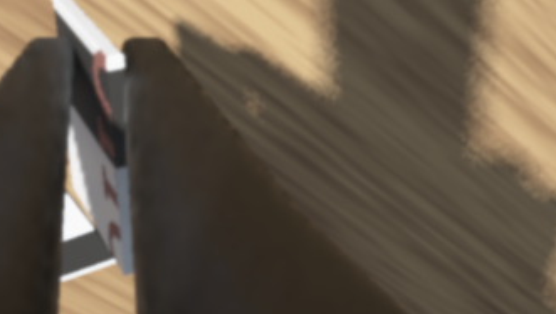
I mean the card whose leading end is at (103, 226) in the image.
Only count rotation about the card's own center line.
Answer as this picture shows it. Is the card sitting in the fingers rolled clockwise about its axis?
No
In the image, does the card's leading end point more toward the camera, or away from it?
Away
